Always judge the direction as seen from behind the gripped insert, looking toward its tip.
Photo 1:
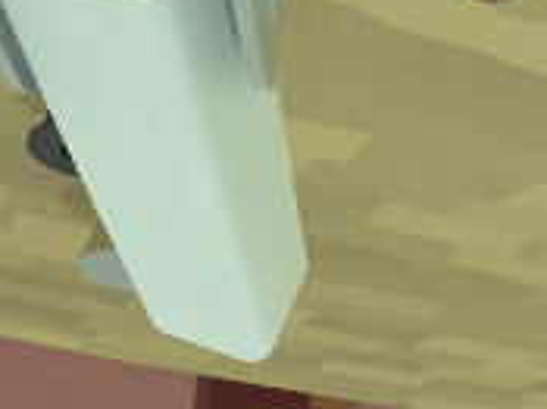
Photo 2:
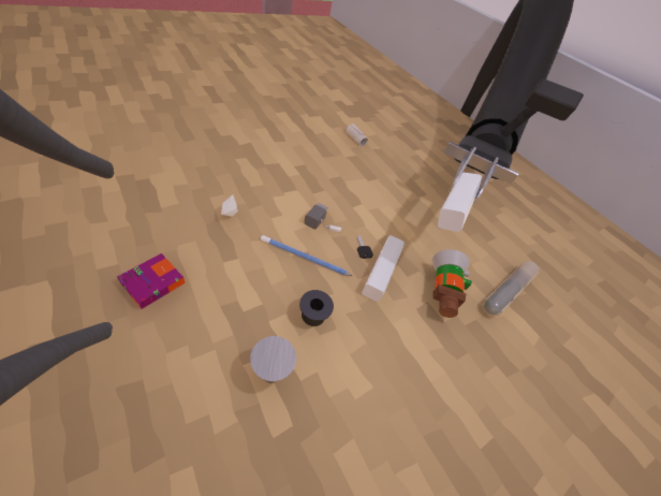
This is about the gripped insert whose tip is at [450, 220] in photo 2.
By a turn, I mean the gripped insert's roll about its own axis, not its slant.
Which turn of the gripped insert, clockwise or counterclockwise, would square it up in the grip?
counterclockwise
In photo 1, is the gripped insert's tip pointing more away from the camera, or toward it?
away
